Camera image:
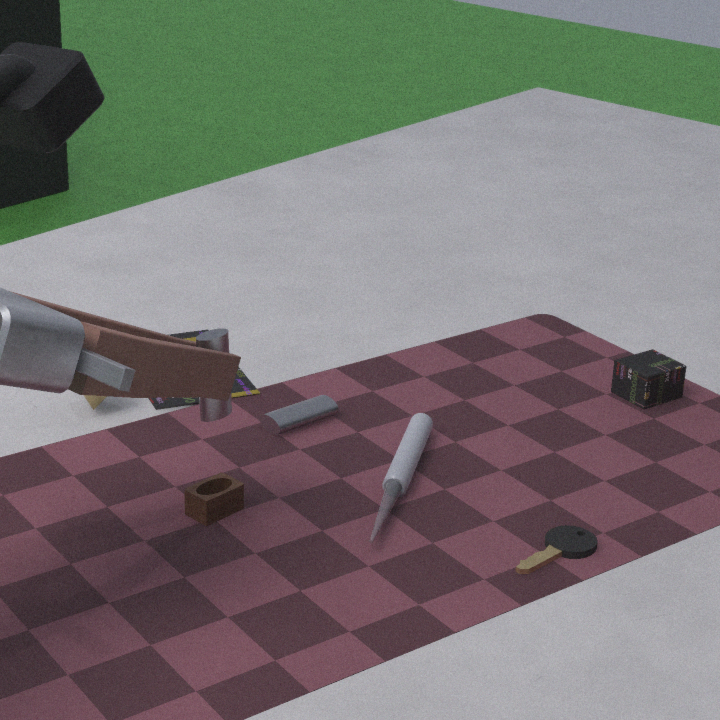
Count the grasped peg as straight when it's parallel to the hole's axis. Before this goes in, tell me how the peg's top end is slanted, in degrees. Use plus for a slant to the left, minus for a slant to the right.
+2°
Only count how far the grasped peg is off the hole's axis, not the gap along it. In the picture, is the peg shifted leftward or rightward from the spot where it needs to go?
It's shifted rightward.
